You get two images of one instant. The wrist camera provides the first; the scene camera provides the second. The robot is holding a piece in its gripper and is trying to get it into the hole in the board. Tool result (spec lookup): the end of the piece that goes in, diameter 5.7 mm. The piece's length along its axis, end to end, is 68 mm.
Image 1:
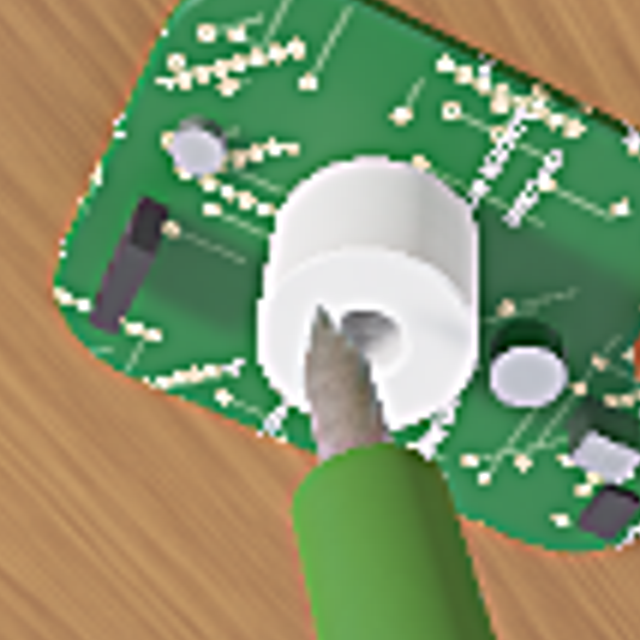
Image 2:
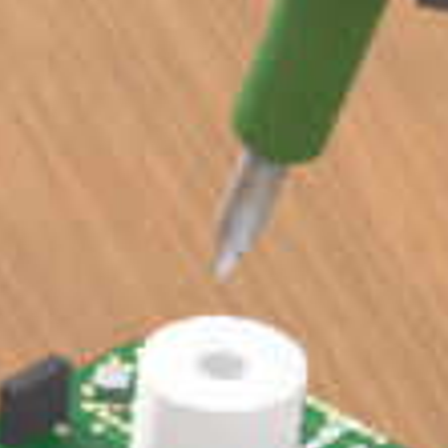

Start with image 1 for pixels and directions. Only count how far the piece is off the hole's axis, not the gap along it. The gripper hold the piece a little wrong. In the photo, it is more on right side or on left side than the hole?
Left side
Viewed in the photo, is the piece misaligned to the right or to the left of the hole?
Left
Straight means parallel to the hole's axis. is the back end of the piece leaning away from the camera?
yes
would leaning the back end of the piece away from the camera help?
no
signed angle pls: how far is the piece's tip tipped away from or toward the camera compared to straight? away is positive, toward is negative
-3°
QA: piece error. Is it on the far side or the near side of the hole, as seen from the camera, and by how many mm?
Near side, 8 mm
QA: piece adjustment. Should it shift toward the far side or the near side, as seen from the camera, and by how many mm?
Far side, 8 mm
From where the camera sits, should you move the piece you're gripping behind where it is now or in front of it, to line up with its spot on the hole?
Behind
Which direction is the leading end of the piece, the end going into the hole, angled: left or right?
left
